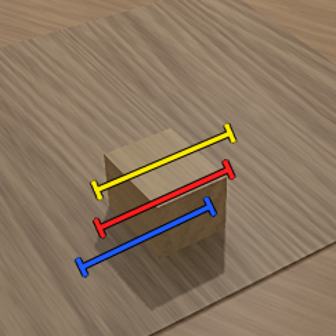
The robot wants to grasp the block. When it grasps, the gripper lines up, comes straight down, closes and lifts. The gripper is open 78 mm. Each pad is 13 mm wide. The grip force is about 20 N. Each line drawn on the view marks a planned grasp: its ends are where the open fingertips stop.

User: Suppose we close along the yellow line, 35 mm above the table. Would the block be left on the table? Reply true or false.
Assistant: true
